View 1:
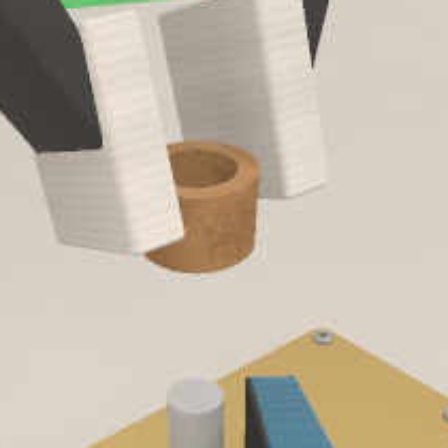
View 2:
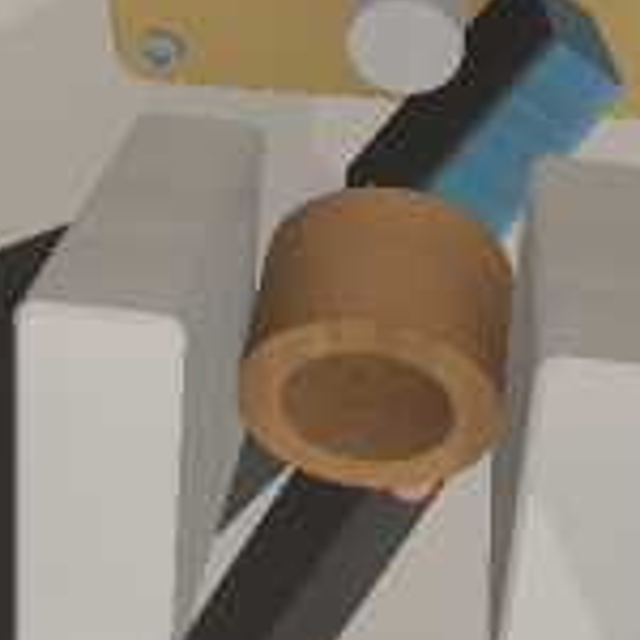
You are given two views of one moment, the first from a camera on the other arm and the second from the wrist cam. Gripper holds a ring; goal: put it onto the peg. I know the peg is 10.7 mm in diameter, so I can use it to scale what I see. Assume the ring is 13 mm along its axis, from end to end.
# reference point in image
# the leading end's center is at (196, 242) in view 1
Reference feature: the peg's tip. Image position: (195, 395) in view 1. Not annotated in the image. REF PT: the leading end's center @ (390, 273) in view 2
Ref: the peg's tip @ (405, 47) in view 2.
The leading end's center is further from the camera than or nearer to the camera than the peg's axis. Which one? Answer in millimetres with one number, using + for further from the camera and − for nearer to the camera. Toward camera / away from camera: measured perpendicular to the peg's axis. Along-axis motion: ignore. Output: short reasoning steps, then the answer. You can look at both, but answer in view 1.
View 1: leading end at (196, 242), peg at (195, 395)
View 2: leading end at (390, 273), peg at (405, 47)
Let g be the gap along the axis, d the offset away from view 1's camera, and s the offset to the right in view 1
s ≈ 0.6 mm
In view 1 it looks 25.4 mm out along the axis: 0.78 g + 0.62 d = 25.4
In view 2 it looks 17.4 mm out along the axis: 0.59 g - 0.67 d + 0.45 s = 17.4
Solving: g = 31.1 mm, d = 1.8 mm
Final answer: 1.8
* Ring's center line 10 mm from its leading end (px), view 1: (197, 187)
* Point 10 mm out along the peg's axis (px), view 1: (194, 352)
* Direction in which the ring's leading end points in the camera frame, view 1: [0.03, 0.75, 0.66]
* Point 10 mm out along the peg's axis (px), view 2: (395, 113)
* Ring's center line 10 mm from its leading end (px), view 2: (373, 373)
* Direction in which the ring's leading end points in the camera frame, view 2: [0.07, -0.70, 0.71]
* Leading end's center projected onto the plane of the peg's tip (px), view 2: (422, 39)
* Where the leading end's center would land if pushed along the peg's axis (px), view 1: (198, 389)

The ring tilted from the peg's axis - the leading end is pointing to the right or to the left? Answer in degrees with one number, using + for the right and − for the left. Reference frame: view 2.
1

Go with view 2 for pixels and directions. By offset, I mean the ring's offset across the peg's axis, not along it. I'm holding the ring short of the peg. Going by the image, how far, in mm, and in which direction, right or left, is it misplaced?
1.5 mm, right

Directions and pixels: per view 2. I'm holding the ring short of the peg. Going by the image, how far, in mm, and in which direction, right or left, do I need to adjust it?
1.5 mm, left
